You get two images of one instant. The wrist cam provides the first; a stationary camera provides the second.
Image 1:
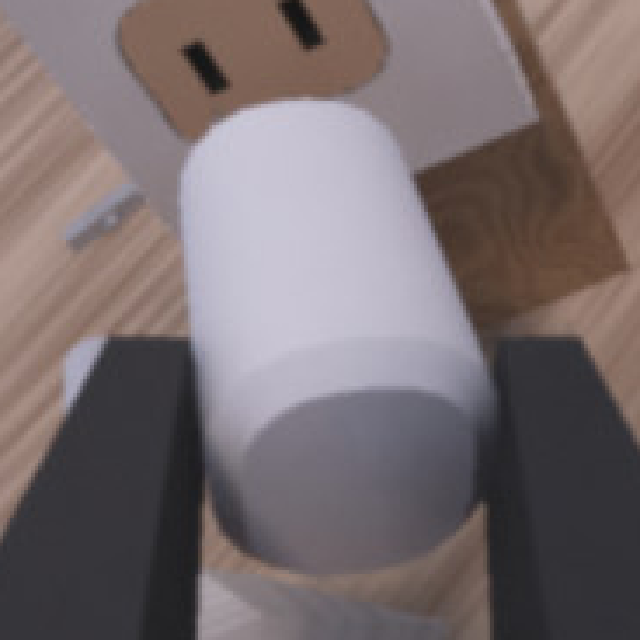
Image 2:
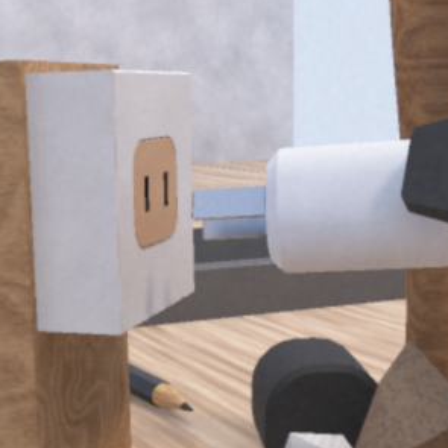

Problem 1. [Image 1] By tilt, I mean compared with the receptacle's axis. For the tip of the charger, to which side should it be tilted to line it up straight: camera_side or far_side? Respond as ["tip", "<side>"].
["tip", "camera_side"]

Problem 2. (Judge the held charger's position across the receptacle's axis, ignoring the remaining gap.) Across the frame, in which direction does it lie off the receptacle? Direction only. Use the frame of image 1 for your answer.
right

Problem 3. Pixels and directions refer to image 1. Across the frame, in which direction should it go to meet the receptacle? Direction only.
left

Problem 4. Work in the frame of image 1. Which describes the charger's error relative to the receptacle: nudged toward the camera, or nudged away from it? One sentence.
It's nudged away from the camera.

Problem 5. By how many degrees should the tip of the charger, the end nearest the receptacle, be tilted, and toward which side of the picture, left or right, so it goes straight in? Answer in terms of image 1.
5° to the right

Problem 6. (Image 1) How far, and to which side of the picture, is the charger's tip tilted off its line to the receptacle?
5° to the left

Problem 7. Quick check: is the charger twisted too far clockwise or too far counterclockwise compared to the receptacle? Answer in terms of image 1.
clockwise

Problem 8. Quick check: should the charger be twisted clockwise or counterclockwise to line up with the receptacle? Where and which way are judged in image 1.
counterclockwise

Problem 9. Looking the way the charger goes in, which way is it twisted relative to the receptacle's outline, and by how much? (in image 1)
Clockwise, 26°
